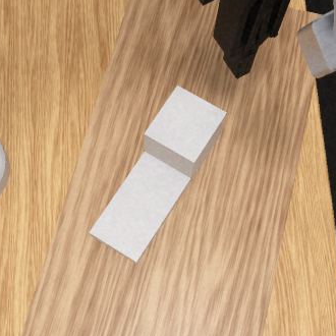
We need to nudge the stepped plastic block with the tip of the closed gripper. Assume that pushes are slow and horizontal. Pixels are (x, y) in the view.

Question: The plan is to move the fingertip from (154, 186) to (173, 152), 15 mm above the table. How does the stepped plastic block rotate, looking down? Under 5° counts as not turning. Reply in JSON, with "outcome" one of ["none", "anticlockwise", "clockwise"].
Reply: {"outcome": "none"}
